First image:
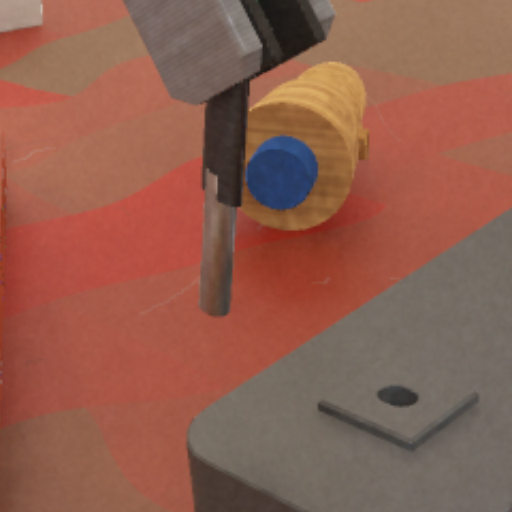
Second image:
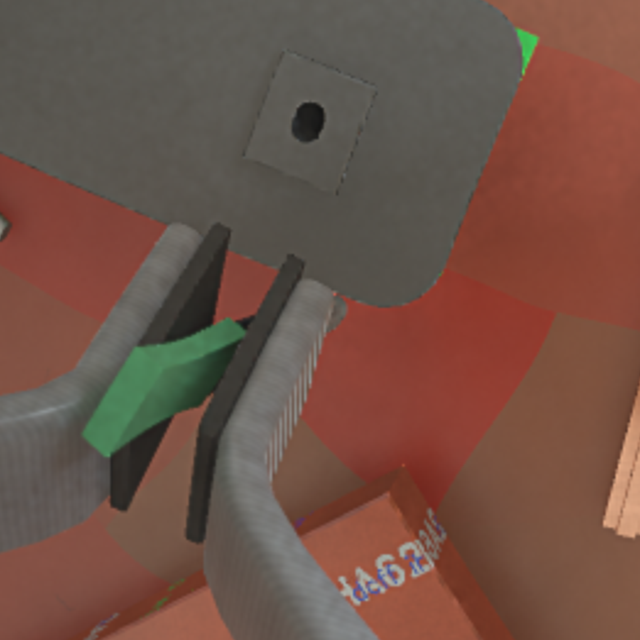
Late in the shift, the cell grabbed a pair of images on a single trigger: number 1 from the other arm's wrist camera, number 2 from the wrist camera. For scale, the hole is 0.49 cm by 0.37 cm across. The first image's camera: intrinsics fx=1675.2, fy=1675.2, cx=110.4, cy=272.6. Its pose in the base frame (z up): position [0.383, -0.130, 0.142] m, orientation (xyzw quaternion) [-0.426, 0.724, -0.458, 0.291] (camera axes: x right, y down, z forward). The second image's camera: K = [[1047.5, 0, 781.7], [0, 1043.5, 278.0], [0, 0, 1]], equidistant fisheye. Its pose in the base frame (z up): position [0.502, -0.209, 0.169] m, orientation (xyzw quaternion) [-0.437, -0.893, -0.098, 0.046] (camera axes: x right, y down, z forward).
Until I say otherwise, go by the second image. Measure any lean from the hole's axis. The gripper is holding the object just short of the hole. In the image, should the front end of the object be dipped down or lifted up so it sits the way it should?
up
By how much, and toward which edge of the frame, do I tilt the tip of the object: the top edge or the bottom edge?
6.5° toward the top edge
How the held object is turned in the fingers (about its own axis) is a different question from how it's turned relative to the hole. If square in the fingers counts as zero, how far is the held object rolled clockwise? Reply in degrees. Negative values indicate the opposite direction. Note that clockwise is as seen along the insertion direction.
15.7
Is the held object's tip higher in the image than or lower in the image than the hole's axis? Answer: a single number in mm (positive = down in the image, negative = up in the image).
21
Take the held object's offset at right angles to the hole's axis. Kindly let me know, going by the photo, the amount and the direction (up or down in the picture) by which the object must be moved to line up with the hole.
Up, 21 mm
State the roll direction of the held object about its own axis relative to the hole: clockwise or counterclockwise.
Clockwise
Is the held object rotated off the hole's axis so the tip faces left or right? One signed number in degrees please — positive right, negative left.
6.3
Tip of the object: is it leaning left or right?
Right.
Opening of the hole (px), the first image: [397, 395]
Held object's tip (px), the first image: [214, 309]
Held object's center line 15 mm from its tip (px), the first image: [221, 191]
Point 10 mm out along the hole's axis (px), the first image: [394, 323]
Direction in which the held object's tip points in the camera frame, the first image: [-0.03, 0.90, 0.44]
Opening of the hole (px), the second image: [308, 122]
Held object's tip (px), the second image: [331, 312]
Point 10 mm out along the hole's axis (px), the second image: [293, 125]
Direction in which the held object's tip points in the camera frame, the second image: [-0.17, -0.07, 0.98]
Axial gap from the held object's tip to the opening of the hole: 11 mm
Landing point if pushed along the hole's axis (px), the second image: [344, 292]
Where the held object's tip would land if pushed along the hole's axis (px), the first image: [222, 390]
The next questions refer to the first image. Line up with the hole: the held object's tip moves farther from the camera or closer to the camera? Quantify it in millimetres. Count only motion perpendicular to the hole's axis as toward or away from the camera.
4 mm closer
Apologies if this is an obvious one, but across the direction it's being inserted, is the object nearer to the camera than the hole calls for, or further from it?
further
